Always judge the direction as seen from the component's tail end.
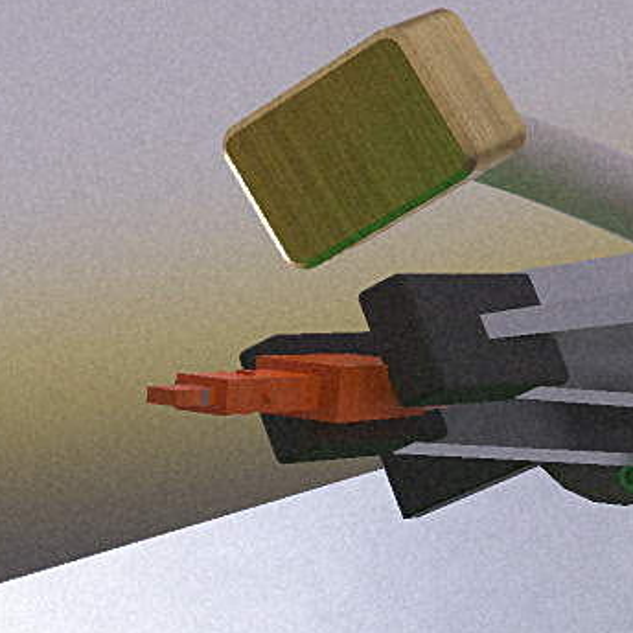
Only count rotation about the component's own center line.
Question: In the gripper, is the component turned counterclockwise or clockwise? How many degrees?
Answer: Counterclockwise, 29°
